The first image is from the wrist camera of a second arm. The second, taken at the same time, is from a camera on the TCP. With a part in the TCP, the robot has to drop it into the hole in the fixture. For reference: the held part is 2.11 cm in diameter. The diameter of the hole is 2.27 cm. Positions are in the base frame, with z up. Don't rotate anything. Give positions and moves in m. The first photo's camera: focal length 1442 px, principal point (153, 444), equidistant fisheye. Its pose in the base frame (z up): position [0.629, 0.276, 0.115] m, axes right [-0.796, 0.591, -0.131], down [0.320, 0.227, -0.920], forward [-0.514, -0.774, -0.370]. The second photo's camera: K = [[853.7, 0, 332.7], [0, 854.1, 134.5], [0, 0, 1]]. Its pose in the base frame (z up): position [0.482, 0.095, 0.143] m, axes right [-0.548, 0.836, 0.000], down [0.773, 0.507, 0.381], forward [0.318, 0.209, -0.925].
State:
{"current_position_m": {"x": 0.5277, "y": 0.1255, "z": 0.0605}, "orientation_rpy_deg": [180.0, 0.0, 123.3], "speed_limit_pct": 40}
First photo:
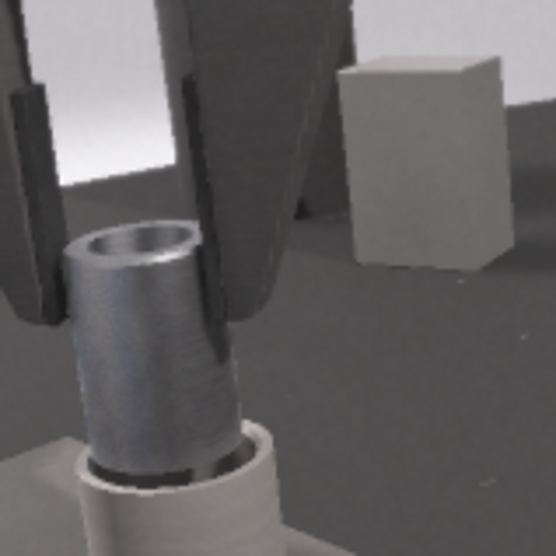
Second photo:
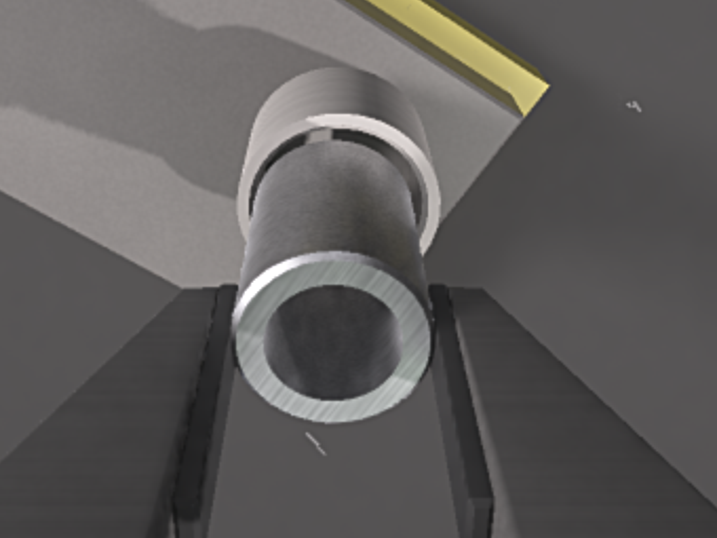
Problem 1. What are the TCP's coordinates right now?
{"x": 0.5277, "y": 0.1255, "z": 0.0605}
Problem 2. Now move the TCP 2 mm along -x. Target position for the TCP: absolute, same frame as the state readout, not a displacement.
{"x": 0.5257, "y": 0.1255, "z": 0.0605}
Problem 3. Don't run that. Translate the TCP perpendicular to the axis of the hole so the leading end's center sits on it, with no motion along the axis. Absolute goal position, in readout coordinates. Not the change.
{"x": 0.5273, "y": 0.1261, "z": 0.0605}
